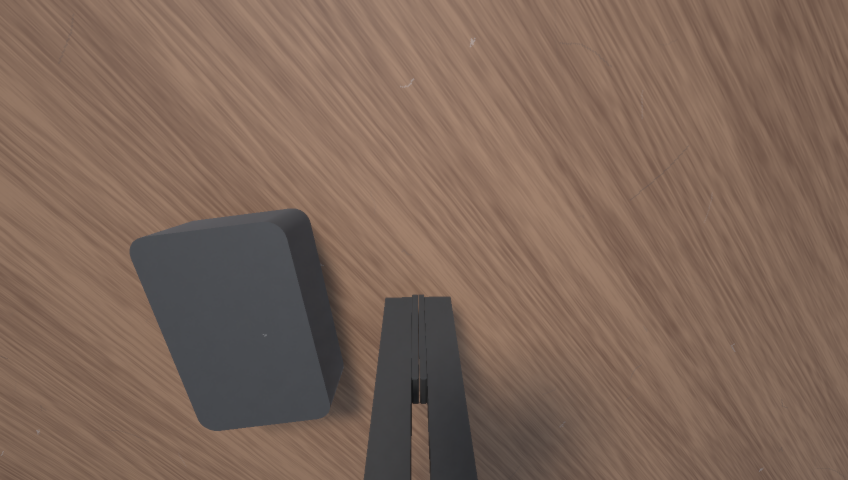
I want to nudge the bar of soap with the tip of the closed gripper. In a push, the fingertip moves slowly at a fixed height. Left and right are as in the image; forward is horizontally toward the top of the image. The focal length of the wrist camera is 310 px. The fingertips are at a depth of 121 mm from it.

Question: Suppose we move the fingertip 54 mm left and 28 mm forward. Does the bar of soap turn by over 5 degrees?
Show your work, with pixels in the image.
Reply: The push goes from (418, 306) to (269, 237).
In the image, it goes mostly left.
The center of mass is at (255, 319). Projected to the push's height, it's at (258, 316).
The push's line passes above the center of mass.
Pushing left, above the center of mass, turns it counterclockwise.
Answer: Yes
